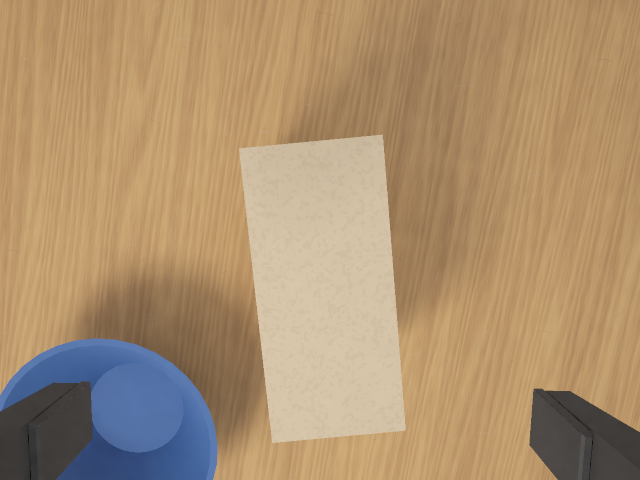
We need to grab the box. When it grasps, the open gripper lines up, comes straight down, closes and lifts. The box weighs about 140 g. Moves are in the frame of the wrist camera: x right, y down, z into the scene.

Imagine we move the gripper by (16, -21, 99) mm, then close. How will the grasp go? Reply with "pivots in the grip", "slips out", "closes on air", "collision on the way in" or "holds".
holds
